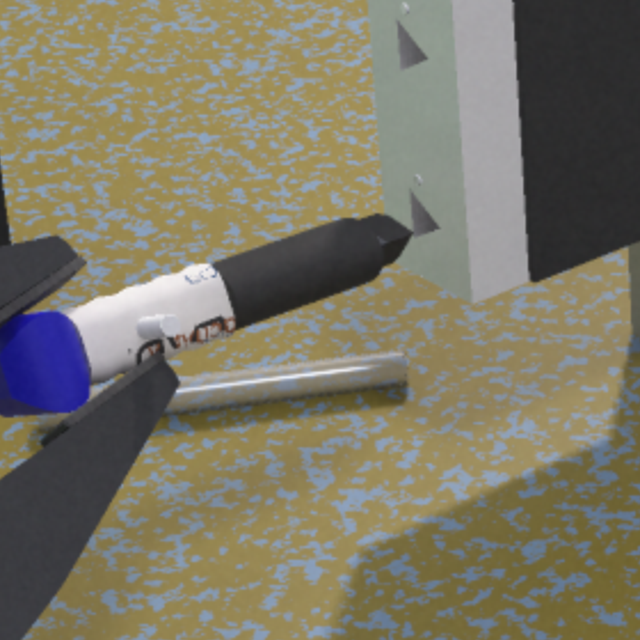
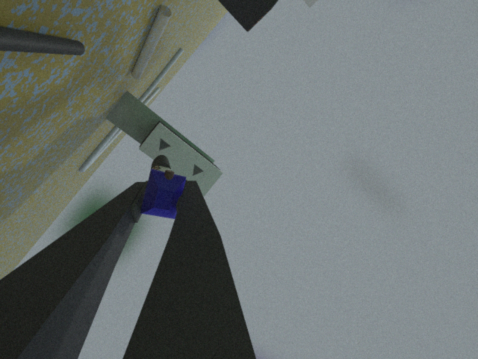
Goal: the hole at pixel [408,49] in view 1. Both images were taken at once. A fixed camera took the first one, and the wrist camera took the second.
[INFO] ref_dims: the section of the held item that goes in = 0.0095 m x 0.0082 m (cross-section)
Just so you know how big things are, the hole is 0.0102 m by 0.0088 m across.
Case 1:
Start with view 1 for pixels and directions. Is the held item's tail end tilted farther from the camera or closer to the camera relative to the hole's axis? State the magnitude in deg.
1° closer

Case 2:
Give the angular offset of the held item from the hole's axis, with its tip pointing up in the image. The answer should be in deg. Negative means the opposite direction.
-1

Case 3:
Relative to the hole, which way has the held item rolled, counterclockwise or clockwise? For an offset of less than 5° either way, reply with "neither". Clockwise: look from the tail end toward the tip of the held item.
Counterclockwise

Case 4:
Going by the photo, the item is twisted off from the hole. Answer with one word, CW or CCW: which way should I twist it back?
CW

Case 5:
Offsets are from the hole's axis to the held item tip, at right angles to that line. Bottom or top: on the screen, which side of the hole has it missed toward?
bottom

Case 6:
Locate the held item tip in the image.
[401, 234]

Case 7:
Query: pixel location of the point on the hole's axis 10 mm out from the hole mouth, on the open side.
[363, 65]

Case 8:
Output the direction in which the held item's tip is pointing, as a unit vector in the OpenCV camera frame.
[0.73, -0.32, 0.61]

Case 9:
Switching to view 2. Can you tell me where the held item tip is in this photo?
[159, 164]

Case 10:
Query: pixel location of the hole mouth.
[197, 170]

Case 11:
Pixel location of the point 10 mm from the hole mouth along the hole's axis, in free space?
[198, 172]

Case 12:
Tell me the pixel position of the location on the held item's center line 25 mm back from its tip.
[160, 171]

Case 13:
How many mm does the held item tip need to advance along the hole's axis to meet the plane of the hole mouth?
13.4 mm

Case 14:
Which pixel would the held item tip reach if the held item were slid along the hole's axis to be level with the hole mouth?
[159, 161]

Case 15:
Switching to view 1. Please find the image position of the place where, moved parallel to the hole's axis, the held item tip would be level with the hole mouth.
[460, 211]

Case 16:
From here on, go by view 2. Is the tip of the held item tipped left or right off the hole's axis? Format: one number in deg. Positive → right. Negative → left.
-1

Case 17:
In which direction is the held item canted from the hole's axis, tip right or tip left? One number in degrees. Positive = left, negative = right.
1
